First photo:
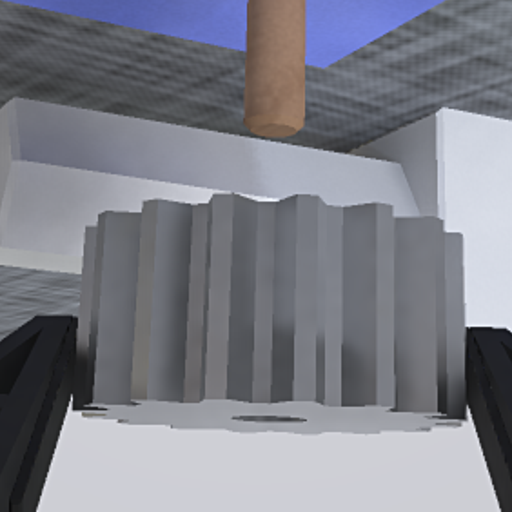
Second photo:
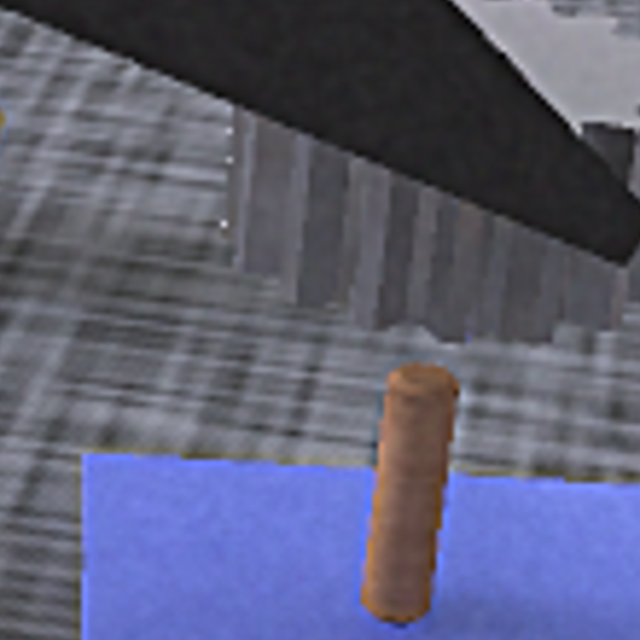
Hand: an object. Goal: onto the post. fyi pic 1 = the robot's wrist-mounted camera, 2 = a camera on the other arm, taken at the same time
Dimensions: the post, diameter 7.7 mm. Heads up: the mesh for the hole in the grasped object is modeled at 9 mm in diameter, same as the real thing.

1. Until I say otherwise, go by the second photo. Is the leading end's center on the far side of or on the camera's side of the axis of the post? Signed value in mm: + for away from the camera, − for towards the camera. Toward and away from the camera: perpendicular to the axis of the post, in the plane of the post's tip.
0.5
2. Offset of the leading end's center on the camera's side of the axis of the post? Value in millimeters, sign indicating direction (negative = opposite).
-0.5
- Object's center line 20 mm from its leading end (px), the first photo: (269,406)
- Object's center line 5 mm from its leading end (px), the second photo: (448,207)
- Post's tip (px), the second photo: (424,373)
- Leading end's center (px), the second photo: (442,251)
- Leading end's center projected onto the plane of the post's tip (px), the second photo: (427,372)
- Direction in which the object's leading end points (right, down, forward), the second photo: [-0.07, 0.89, 0.45]
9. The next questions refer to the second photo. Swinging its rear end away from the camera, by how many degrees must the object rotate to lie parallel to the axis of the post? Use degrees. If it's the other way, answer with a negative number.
0
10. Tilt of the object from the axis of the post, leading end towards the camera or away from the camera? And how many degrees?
0°
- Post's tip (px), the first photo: (273,130)
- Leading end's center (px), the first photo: (273,239)
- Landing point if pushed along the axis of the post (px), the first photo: (276,131)
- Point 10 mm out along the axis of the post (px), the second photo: (435,287)
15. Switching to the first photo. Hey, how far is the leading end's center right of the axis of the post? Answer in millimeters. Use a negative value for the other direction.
0.3
